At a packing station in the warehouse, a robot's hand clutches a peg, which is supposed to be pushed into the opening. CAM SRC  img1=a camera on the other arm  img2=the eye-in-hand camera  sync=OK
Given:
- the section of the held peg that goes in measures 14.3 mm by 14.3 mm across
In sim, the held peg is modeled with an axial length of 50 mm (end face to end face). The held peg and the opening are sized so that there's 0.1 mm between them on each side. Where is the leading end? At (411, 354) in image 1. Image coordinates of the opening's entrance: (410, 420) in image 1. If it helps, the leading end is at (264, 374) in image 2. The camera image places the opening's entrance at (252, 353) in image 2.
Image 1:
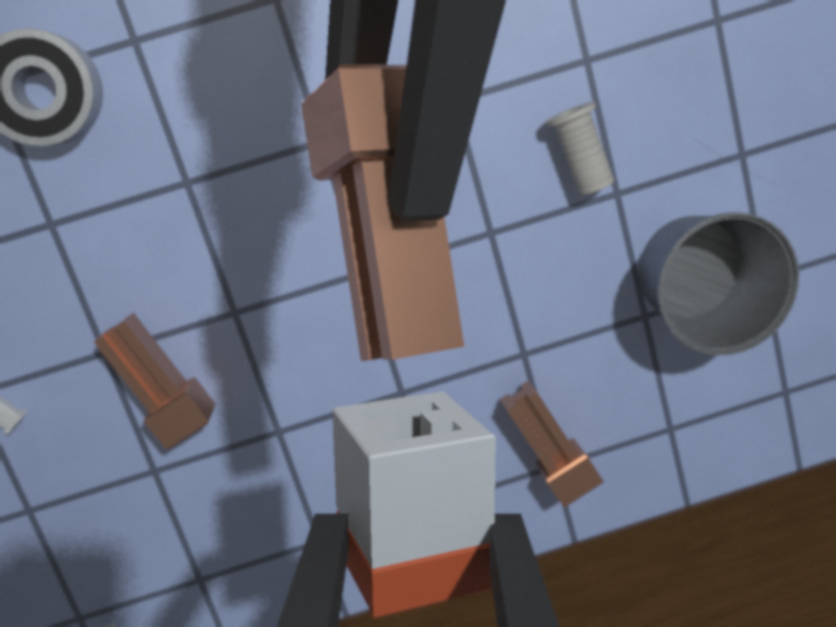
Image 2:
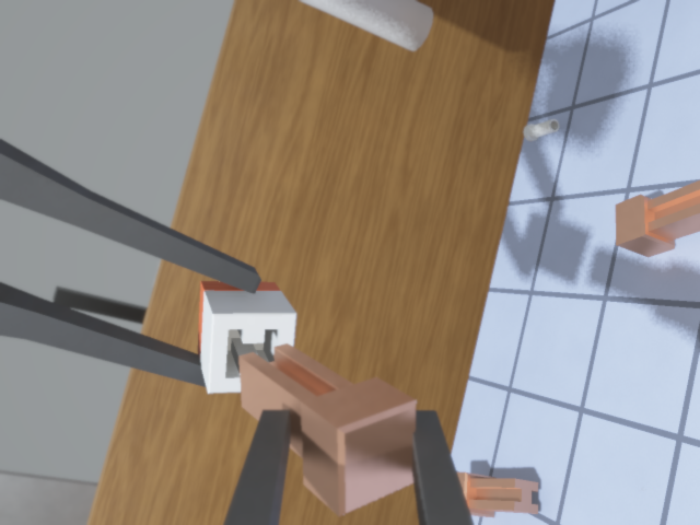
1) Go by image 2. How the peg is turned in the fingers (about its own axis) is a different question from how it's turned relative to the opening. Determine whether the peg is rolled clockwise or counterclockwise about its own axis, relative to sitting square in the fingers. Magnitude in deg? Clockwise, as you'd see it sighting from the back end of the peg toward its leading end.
1 degree counterclockwise
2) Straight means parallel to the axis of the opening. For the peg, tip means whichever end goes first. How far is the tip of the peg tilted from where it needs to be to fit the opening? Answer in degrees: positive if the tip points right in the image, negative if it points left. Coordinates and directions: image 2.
-17°
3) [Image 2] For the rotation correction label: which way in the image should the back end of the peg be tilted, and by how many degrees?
Left, 17°
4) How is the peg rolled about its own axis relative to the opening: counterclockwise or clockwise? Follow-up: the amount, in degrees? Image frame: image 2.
7 degrees counterclockwise
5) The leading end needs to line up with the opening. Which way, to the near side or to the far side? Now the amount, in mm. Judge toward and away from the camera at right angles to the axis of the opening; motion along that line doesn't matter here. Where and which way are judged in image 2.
1.2 mm to the near side
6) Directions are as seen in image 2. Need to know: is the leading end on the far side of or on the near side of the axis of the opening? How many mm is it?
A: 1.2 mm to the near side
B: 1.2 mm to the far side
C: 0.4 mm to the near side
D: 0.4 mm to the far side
B
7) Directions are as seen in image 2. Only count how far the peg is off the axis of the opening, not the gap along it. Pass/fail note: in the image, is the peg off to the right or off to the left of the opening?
Off to the right
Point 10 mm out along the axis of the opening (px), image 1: (409, 369)
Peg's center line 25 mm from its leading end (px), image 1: (390, 218)
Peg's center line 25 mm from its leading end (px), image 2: (315, 411)
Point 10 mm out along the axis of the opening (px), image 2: (259, 368)
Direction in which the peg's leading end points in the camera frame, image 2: [-0.58, -0.22, 0.79]
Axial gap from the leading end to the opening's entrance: 12.5 mm
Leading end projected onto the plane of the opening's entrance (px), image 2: (256, 356)
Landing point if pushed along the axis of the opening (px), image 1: (412, 417)
